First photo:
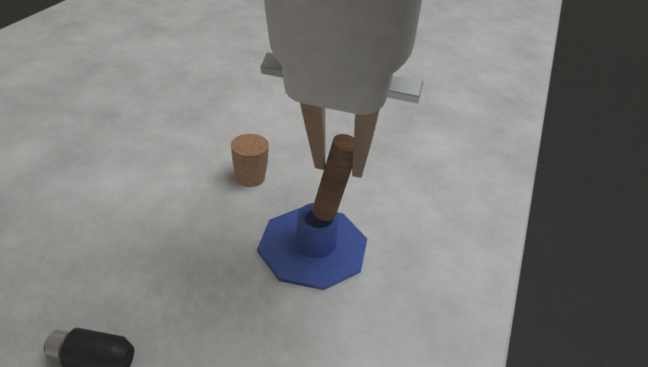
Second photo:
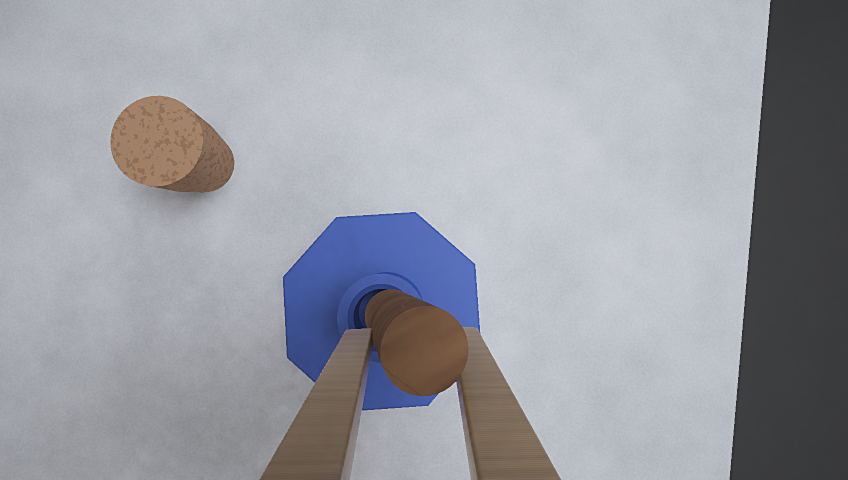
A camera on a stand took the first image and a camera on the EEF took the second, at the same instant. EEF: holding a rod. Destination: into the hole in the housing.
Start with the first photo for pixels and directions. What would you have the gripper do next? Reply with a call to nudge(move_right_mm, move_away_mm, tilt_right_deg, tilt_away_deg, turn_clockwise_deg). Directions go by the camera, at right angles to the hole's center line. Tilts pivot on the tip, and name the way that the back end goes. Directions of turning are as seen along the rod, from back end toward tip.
nudge(-4.0, -0.5, -9, 2, 0)
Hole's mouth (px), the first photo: (318, 216)
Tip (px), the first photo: (324, 211)
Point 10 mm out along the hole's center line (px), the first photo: (319, 206)
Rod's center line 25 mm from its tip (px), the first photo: (331, 187)
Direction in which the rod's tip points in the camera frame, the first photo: [-0.23, 0.72, 0.66]
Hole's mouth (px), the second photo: (381, 317)
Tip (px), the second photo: (391, 315)
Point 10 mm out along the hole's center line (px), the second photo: (379, 321)
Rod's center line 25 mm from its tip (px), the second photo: (400, 324)
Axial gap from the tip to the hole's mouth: 5.0 mm
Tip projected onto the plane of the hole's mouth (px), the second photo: (392, 314)
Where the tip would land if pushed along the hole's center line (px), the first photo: (323, 216)
